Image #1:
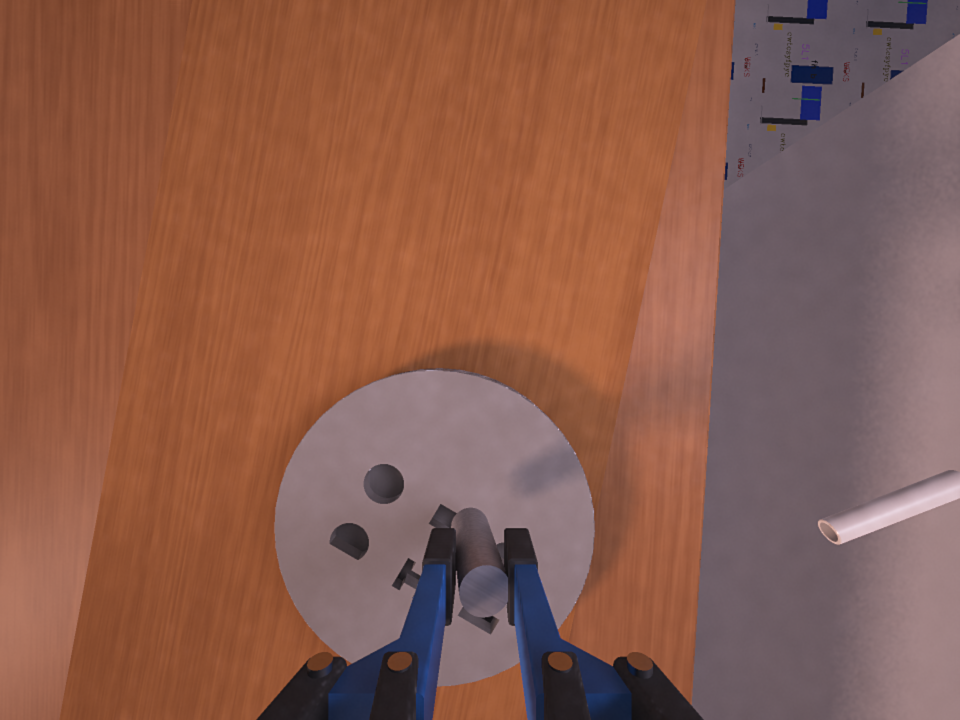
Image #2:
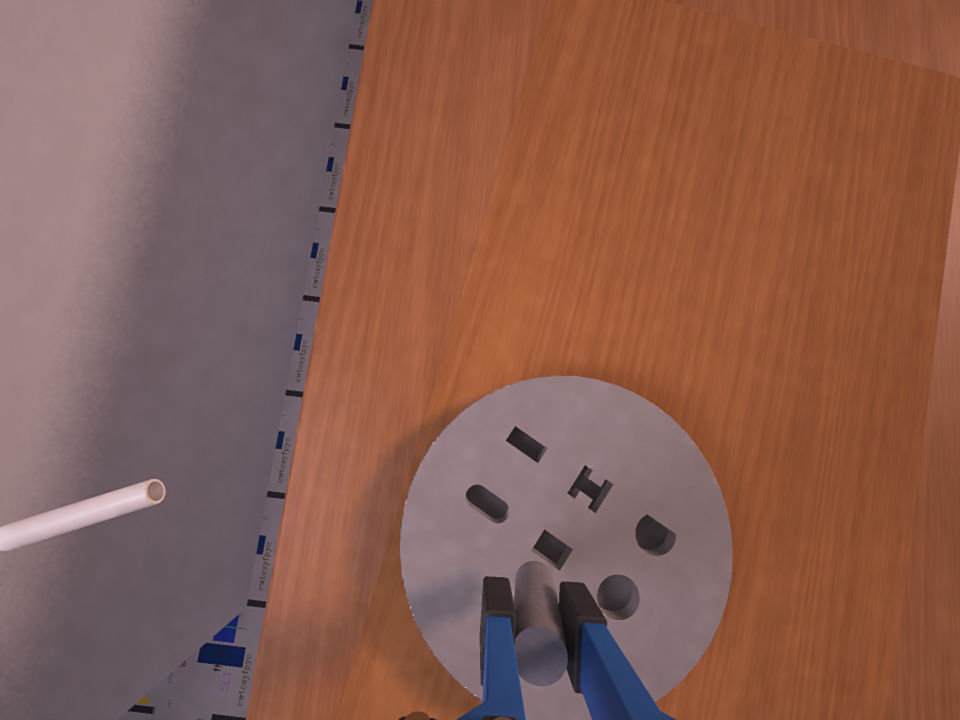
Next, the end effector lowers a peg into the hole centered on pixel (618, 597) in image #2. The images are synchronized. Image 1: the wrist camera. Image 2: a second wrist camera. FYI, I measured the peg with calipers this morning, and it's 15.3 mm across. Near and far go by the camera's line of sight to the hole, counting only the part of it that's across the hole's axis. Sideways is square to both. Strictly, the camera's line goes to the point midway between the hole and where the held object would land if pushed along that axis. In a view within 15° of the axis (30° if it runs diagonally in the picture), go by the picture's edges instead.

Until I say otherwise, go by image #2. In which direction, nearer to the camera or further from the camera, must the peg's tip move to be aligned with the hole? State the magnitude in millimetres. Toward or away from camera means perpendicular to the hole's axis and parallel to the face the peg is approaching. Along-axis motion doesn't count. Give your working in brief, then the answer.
Image #2: tip at (534, 581), hole at (618, 597)
Image #1: tip at (469, 526), hole at (383, 484)
Let g be the gap along the axis, d the offset away from image #2's camera, and s the offset to the right in image #2
s ≈ -26.3 mm
In image #2 it looks -21.3 mm out along the axis: 0.5 g + 0.86 d + 0.11 s = -21.3
In image #1 it looks -5.8 mm out along the axis: 0.39 g - 0.31 d + 0.86 s = -5.8
Solving: g = 17.9 mm, d = -31.8 mm
So: further, 31.8 mm
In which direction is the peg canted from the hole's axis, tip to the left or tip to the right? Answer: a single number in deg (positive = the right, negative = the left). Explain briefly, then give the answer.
Tip at (534, 581)
30 mm back along its center line: (537, 625)
If it were straight, that would be at (549, 624)
The difference has a component of 11.5 px to the left
At about 3.25 px/mm, that's 11.5 / 3.25 = 3.5 mm
Its tail end leans asin(3.5 / 30) = 7° that way, so its tip points to the right
So: +7
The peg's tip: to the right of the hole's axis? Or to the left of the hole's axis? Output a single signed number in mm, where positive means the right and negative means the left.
-26.3
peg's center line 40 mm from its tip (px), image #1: (482, 582)
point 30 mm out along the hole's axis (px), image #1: (364, 511)
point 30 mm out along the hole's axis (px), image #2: (649, 638)
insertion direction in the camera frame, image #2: [-0.01, 0.13, 0.99]
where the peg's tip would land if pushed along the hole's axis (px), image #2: (528, 563)
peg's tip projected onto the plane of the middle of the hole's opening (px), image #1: (470, 508)
